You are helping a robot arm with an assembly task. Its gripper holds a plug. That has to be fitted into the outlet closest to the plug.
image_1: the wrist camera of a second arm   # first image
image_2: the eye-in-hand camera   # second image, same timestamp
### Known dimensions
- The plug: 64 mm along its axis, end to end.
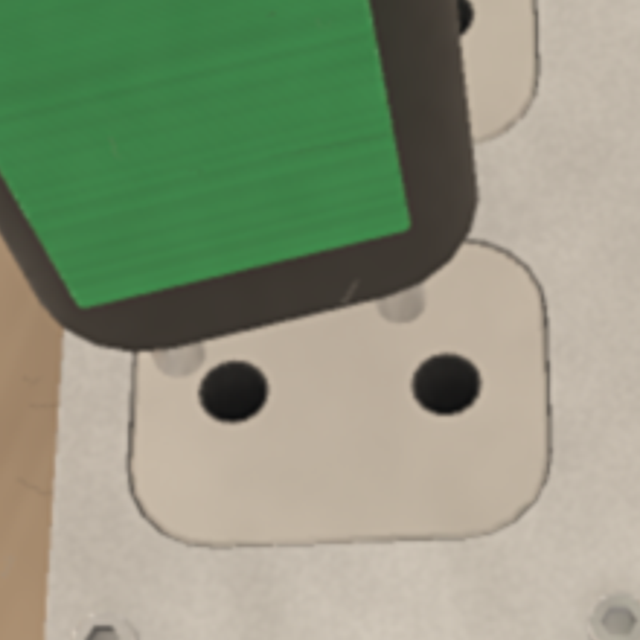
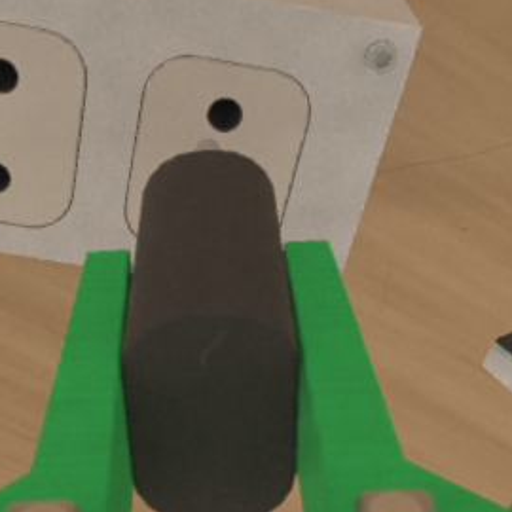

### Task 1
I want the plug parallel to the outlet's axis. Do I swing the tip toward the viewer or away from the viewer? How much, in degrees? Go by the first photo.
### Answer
1° away
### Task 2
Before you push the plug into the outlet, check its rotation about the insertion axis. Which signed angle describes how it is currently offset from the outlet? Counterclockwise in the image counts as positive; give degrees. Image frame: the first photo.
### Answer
+13°
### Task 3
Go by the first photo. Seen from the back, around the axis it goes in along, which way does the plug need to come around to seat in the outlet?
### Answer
Clockwise
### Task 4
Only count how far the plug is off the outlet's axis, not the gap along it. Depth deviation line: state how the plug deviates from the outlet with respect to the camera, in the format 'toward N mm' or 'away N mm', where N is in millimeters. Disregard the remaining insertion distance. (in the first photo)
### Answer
away 1.2 mm
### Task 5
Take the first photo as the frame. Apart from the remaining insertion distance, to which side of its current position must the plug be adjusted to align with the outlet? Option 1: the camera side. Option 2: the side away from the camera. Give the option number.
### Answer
1
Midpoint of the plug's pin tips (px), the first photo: (292, 330)
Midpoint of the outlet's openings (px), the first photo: (340, 388)
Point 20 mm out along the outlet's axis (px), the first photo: (303, 267)
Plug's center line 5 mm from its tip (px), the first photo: (281, 299)
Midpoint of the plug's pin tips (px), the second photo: (209, 201)
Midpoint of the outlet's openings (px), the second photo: (214, 165)
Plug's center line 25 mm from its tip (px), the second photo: (210, 271)
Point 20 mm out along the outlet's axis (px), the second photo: (215, 214)
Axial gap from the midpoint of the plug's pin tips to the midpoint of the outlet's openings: 9.6 mm
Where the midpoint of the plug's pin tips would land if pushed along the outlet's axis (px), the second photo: (208, 178)
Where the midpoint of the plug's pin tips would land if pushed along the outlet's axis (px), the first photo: (310, 385)
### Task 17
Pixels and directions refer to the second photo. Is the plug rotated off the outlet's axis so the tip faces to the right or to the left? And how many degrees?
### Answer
1° right
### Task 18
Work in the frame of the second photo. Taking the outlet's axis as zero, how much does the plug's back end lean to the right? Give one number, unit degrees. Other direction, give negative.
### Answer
-1
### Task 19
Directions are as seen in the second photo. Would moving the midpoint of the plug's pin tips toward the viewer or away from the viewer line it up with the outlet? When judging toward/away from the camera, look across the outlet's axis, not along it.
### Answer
Toward
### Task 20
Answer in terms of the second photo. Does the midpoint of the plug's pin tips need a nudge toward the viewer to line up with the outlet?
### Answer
Yes
